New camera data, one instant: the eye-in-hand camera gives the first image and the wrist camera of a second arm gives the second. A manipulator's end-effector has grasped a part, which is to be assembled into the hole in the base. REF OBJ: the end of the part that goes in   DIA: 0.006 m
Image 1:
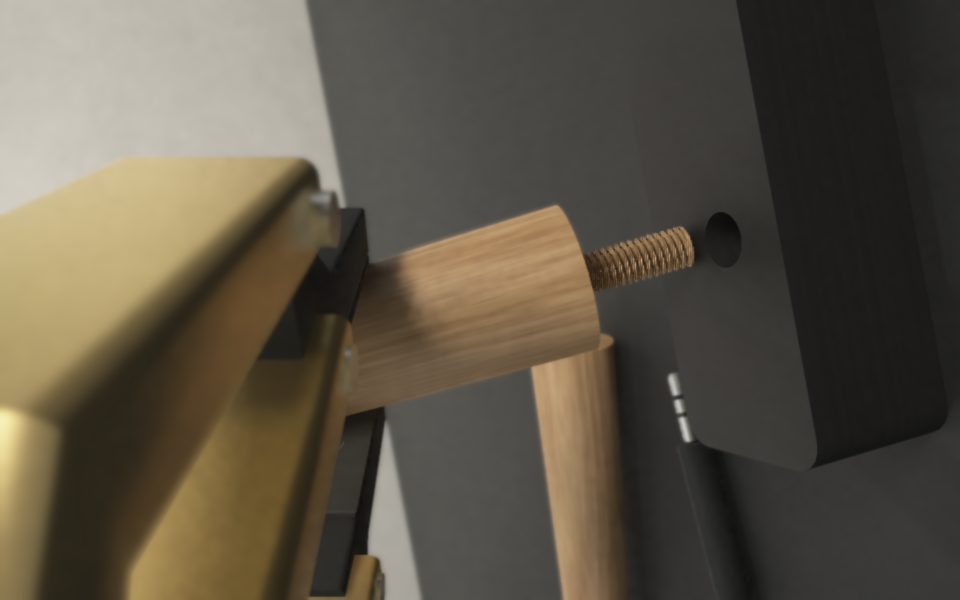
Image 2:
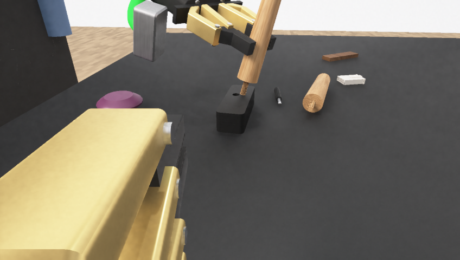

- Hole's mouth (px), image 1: x=722, y=240
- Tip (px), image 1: x=685, y=245
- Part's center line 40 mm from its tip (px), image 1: x=409, y=325
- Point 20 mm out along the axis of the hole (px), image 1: x=583, y=264
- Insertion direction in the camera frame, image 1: [0.95, -0.17, 0.27]
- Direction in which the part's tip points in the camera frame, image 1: [0.96, -0.28, 0.03]
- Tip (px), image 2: x=242, y=94
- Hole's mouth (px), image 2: x=235, y=94
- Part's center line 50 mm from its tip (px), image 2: x=257, y=45
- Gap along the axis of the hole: 0.9 mm
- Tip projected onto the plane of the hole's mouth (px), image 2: x=242, y=95
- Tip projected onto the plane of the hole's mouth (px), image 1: x=691, y=245

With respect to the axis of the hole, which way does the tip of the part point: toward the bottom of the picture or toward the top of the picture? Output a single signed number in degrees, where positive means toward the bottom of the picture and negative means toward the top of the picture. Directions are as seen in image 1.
-6

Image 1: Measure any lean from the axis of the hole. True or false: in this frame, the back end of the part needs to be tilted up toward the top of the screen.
True

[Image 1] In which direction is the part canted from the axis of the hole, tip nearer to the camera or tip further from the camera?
Nearer

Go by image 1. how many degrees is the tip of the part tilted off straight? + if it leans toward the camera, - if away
+14°

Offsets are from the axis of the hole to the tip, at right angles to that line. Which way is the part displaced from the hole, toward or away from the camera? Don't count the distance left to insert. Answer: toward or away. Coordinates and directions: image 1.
away

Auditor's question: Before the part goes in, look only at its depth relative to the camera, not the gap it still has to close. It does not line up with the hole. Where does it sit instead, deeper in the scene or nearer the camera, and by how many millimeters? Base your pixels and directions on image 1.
Deeper in the scene, 7.0 mm
